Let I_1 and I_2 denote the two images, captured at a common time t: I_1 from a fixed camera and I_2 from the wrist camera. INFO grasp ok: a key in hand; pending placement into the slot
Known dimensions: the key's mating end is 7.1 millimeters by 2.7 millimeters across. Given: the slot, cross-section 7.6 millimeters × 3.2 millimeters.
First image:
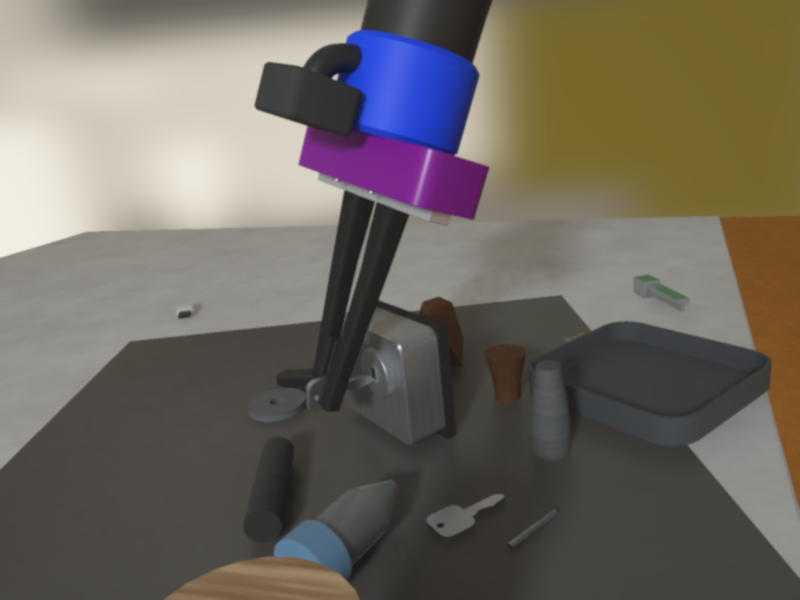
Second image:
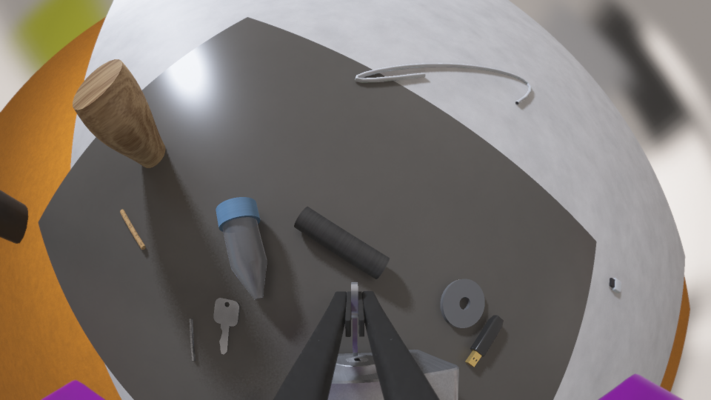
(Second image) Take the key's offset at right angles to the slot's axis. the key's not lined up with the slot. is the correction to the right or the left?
to the right
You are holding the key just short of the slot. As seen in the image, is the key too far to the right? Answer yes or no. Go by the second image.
No
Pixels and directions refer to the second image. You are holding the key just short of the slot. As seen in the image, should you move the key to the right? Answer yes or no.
Yes
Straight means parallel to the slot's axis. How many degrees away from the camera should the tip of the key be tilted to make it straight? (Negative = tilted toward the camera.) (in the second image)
-5°
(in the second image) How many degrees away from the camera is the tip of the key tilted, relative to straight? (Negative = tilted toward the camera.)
5°
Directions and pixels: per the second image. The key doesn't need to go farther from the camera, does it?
No, it doesn't.
